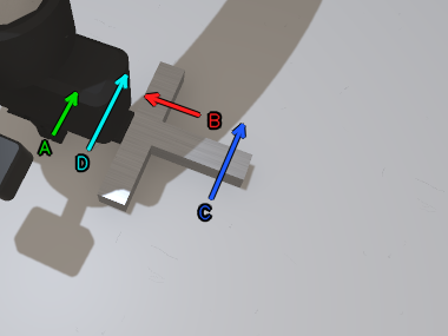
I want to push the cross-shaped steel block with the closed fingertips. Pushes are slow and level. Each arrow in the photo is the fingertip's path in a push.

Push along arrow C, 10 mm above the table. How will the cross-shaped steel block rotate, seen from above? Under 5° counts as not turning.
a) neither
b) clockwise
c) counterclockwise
c

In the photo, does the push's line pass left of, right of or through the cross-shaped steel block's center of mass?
Right of it

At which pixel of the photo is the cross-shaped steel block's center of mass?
(143, 133)

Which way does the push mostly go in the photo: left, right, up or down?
up

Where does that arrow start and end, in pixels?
From (211, 198) to (242, 125)
